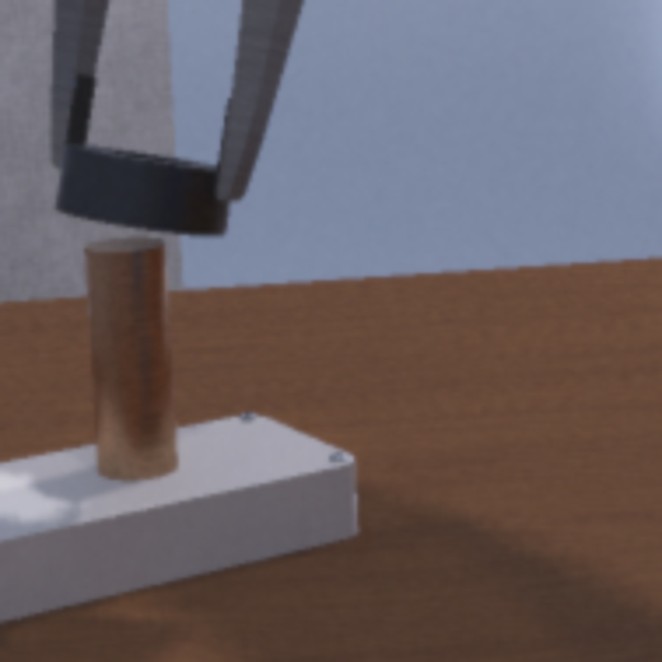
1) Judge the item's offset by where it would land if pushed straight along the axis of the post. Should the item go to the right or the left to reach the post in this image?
The left

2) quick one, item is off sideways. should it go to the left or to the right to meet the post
to the left

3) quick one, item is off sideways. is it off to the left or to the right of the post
to the right

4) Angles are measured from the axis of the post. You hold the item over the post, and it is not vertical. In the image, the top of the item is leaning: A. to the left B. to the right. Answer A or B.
B

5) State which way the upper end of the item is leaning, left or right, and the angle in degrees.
Right, 12 degrees

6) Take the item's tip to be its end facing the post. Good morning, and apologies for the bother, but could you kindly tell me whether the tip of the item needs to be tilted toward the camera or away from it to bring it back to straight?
Away
